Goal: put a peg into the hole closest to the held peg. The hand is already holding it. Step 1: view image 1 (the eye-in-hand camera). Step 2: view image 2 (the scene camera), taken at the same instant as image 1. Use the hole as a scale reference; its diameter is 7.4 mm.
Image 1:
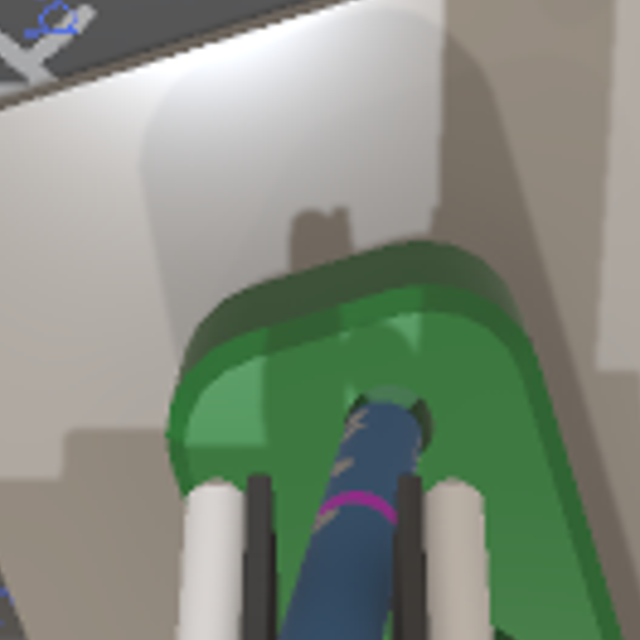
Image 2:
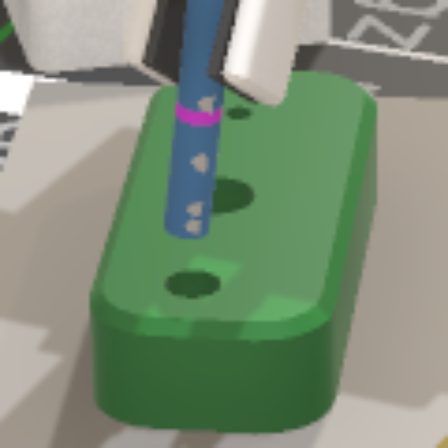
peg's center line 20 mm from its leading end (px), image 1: [353, 553]
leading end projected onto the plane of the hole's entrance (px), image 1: [379, 390]
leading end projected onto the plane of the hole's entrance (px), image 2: [188, 296]
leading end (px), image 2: [186, 227]
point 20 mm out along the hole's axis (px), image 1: [398, 532]
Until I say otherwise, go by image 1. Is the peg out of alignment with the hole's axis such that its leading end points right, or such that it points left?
right
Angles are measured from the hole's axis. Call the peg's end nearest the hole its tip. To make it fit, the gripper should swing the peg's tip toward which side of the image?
Left
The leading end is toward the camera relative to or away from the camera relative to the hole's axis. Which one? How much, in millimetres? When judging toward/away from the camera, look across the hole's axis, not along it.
toward, 3.3 mm
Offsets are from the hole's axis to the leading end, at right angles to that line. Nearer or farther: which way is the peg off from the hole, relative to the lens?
Nearer
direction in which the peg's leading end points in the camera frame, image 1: [0.12, -0.23, 0.96]
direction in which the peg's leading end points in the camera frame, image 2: [-0.11, 0.83, 0.55]
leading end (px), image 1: [382, 437]
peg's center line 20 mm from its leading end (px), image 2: [200, 92]
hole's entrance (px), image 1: [389, 427]
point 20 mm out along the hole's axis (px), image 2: [189, 146]
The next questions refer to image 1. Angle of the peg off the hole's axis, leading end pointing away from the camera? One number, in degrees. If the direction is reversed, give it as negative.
1
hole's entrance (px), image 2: [192, 284]
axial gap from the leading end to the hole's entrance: 10.2 mm
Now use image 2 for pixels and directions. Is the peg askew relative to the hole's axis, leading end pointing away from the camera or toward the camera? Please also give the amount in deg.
away, 3°
